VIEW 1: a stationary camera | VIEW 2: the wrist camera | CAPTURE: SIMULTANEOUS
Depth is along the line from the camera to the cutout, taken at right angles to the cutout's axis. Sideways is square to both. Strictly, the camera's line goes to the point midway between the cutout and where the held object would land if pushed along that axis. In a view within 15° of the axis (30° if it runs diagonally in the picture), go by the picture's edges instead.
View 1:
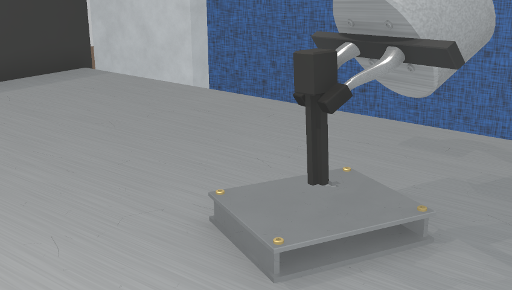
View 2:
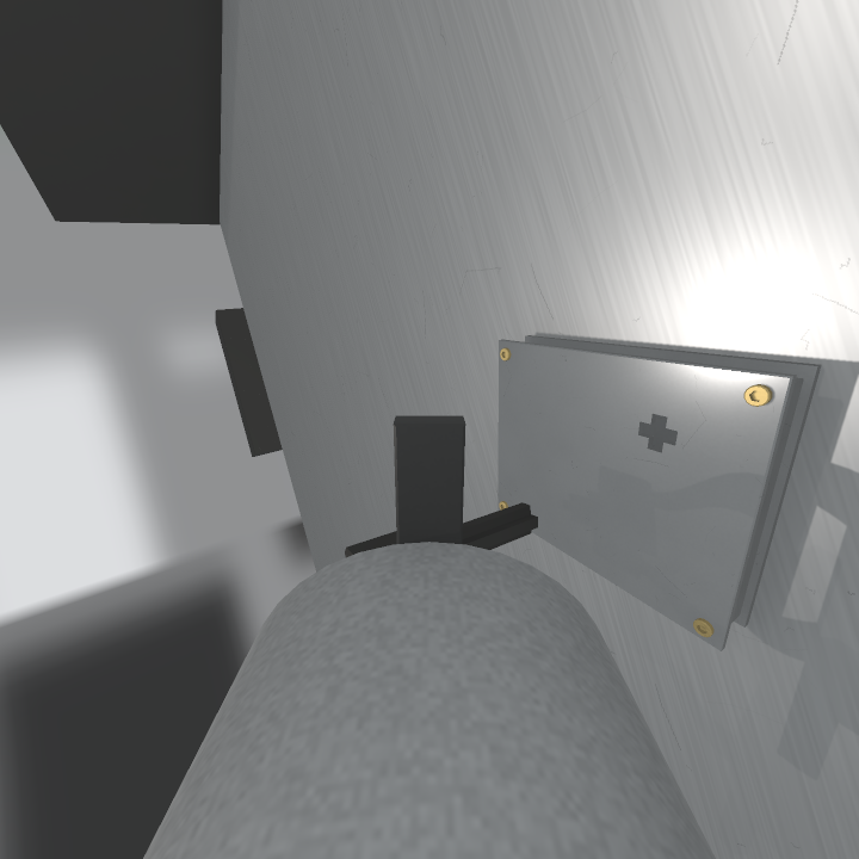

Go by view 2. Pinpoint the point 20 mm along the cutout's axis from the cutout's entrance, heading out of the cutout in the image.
(617, 449)
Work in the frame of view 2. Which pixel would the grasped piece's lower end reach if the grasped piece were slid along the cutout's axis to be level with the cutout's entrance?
(562, 501)
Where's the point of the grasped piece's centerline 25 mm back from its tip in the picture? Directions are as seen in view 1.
(317, 137)
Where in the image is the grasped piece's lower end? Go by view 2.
(527, 517)
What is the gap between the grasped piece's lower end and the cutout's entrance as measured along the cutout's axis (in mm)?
19.8
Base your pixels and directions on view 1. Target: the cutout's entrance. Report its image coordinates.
(330, 183)
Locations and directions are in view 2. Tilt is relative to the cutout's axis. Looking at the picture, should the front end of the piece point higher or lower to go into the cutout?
higher
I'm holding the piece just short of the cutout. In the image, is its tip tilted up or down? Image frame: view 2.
Down
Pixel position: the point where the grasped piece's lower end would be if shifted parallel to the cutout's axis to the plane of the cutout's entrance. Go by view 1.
(317, 216)
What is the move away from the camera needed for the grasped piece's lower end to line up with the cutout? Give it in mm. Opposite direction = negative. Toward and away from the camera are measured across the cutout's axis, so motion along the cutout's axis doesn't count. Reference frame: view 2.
-51.6
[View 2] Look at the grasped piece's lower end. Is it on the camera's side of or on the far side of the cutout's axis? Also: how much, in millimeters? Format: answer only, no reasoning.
51.6 mm to the far side
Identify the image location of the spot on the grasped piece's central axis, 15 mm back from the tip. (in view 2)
(497, 528)
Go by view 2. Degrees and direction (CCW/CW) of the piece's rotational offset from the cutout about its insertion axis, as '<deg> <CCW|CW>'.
10 CCW
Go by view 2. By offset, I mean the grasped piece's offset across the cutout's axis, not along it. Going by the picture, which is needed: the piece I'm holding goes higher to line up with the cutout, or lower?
higher
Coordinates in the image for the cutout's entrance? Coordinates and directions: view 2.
(657, 433)
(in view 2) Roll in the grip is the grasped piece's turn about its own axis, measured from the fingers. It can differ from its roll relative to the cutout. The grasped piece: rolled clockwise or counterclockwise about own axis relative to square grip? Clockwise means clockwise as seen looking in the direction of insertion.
counterclockwise
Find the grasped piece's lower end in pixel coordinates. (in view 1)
(318, 182)
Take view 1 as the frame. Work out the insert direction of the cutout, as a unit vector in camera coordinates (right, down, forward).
[0.01, 0.96, 0.29]
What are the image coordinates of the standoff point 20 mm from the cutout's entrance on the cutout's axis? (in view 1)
(331, 153)
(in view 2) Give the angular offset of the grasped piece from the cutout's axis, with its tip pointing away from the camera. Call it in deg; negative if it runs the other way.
+2
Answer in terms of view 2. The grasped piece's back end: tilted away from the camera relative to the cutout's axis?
no
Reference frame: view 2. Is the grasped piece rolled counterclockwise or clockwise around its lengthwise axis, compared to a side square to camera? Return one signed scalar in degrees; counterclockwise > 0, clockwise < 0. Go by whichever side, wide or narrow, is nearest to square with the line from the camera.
-30
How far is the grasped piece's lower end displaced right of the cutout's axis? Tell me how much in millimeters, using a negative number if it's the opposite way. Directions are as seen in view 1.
-7.1
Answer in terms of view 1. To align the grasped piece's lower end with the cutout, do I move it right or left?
right
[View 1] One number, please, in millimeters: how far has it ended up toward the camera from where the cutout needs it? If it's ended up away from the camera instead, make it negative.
+51.7 mm
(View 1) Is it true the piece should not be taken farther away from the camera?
No
